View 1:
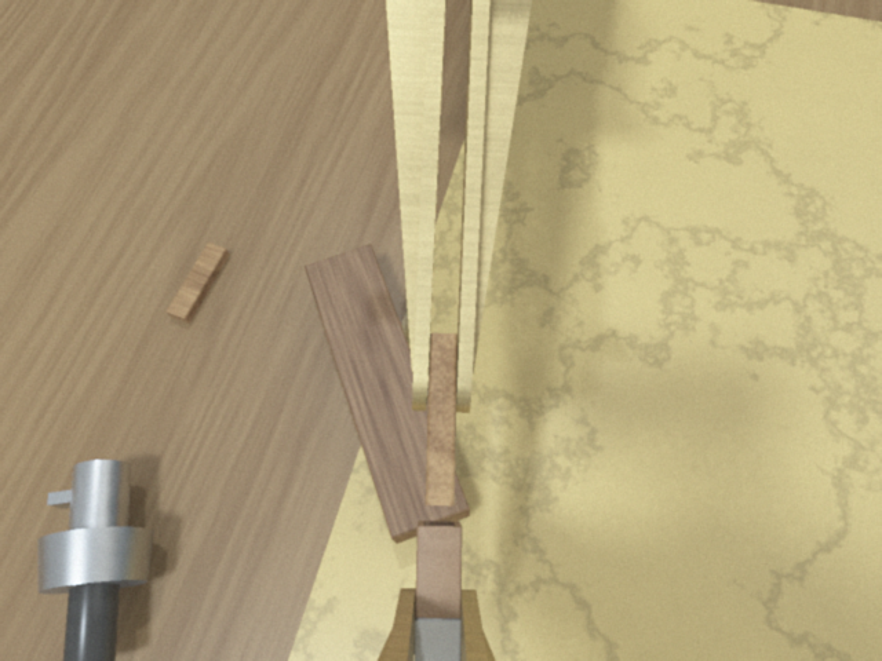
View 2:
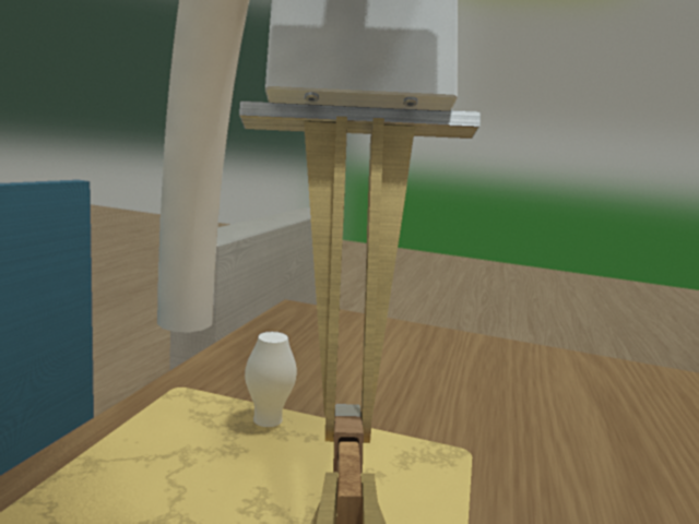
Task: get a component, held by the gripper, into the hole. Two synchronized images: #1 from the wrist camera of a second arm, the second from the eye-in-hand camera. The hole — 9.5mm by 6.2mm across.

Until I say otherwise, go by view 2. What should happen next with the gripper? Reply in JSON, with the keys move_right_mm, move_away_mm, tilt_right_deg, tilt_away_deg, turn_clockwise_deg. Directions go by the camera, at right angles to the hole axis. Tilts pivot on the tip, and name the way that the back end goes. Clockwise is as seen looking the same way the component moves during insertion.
{"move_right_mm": 0.0, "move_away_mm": 0.0, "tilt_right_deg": 0, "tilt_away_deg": 0, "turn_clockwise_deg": 0}
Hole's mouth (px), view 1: [439, 523]
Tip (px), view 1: [439, 503]
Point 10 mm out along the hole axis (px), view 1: [440, 472]
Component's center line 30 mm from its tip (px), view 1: [442, 356]
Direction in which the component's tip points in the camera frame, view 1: [-0.02, 0.98, -0.19]
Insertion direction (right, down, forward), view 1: [-0.02, 0.98, -0.18]
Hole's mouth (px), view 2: [348, 453]
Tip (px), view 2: [348, 457]
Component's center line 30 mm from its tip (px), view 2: [349, 507]
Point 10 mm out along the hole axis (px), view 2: [348, 466]
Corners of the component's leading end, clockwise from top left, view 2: [338, 441], [358, 442], [358, 473], [338, 473]
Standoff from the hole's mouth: 3.8 mm
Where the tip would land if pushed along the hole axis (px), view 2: [348, 452]
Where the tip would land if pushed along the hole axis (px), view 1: [439, 523]
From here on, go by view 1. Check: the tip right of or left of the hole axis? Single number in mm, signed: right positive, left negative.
0.0
